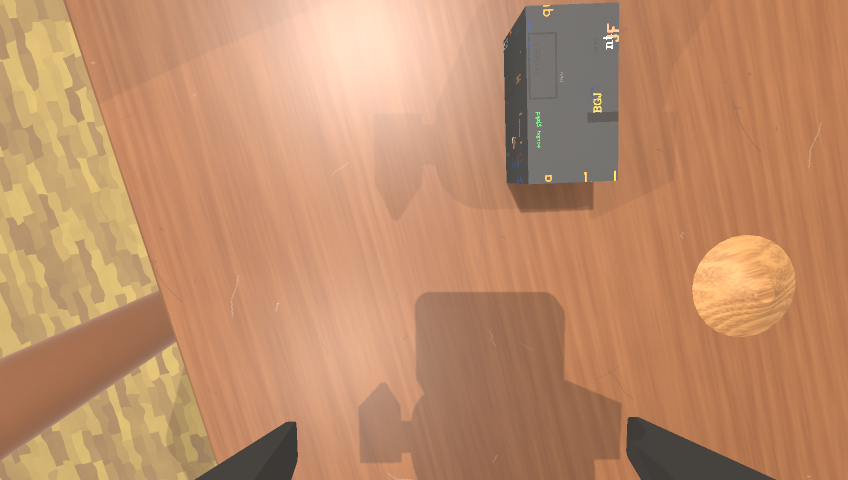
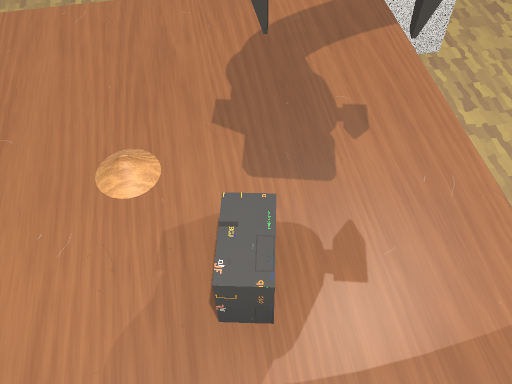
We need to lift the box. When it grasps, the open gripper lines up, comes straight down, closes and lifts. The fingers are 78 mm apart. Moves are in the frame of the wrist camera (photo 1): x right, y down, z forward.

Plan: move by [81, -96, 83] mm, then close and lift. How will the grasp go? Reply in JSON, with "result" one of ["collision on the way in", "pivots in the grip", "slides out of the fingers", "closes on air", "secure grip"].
{"result": "collision on the way in"}

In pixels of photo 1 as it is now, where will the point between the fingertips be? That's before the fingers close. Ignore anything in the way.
[650, 115]

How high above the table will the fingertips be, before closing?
25 mm

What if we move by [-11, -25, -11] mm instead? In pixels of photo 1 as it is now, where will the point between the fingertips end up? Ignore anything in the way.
[416, 341]

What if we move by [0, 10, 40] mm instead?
[453, 421]

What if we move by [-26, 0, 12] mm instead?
[360, 420]

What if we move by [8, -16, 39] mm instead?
[479, 336]

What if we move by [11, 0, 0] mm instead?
[510, 437]

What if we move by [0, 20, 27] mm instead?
[455, 469]

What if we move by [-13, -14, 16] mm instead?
[410, 363]

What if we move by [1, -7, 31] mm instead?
[459, 373]
